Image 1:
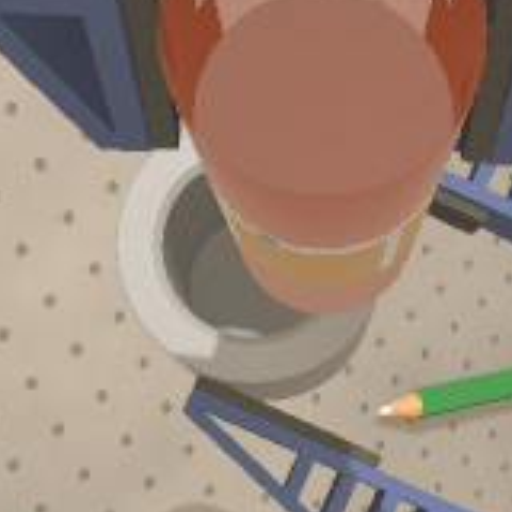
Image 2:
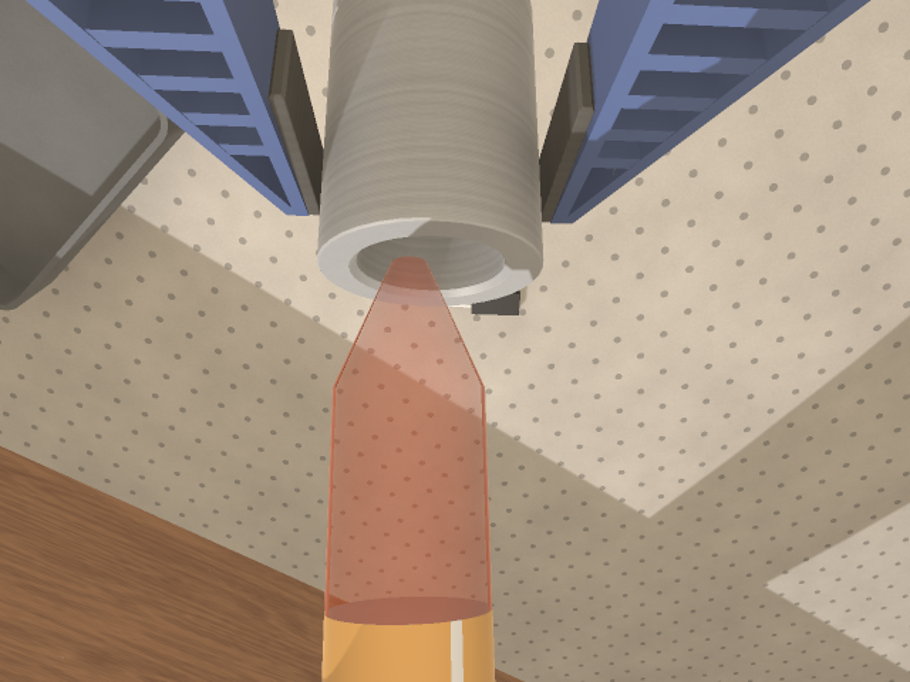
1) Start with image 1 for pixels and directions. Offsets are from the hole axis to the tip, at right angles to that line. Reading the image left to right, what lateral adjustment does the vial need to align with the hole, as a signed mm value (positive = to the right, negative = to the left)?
-10.9 mm
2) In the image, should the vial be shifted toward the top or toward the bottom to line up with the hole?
Toward the top
